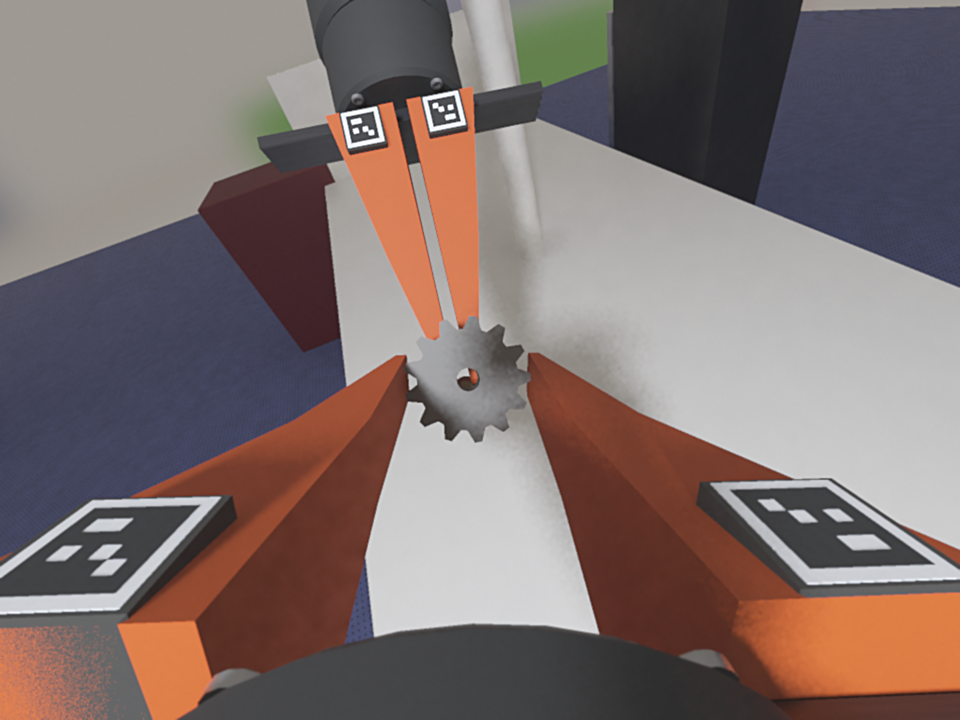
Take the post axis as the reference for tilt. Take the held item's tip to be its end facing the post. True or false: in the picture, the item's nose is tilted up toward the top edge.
True
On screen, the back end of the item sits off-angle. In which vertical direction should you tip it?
Up
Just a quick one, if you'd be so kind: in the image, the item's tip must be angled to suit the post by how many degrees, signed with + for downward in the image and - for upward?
+5°
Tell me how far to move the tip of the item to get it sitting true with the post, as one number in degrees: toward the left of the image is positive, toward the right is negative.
-3°
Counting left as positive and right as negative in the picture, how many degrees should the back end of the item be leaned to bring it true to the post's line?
3°
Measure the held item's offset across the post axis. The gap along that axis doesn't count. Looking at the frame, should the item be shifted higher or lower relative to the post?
Lower
